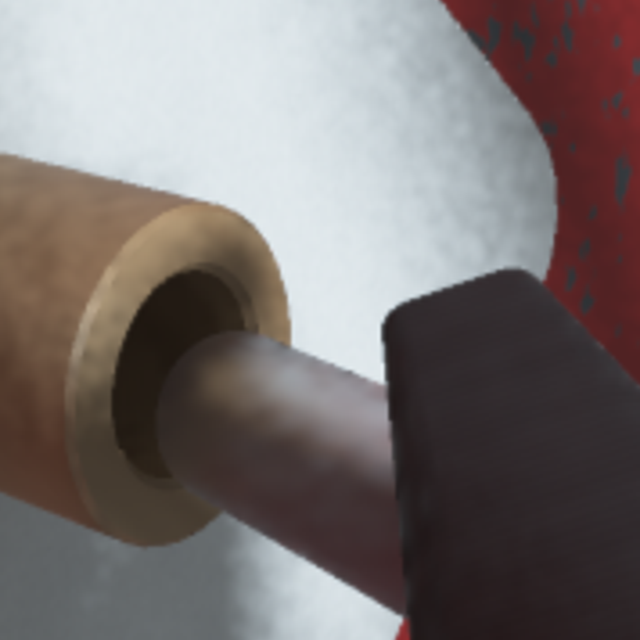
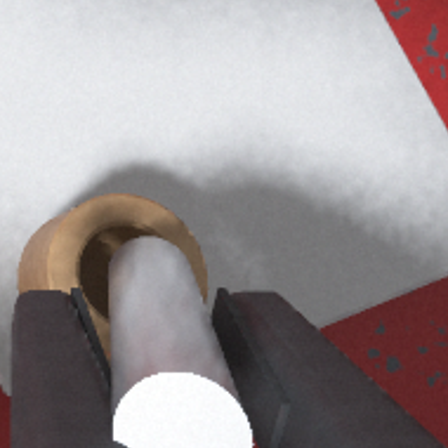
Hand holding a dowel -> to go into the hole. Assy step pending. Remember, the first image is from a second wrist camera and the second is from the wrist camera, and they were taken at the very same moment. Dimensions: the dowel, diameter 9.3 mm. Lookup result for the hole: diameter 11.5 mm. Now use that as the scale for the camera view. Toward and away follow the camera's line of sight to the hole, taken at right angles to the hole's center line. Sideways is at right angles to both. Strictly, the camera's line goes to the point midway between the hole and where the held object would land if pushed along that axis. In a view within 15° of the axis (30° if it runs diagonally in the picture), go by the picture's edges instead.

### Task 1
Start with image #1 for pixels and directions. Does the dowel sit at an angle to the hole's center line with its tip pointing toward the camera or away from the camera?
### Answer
Away
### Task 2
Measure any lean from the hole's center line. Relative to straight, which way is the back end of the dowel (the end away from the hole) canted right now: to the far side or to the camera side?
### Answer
Camera side
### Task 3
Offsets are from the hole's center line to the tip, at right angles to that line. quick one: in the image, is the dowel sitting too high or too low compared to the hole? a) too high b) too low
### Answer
b
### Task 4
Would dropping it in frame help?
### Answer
No
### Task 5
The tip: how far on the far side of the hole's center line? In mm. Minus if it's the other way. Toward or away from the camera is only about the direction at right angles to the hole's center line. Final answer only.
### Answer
0.8
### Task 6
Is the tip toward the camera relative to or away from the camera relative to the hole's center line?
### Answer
Away
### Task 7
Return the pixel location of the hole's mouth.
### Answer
(188,376)
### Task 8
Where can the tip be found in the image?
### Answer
(234,417)
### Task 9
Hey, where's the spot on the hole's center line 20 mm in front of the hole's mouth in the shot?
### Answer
(511,479)
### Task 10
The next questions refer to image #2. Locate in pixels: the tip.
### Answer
(150,277)
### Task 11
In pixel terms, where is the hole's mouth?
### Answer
(128,274)
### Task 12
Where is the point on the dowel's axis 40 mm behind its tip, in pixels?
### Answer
(174,401)
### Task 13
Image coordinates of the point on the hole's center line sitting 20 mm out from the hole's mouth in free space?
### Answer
(192,259)
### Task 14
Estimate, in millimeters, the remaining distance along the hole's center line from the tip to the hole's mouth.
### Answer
3.0 mm
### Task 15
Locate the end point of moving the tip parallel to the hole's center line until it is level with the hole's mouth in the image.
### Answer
(141,279)
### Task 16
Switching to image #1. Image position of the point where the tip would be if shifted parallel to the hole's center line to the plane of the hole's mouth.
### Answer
(190,402)
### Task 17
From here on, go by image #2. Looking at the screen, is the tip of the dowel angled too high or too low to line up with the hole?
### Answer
Too high
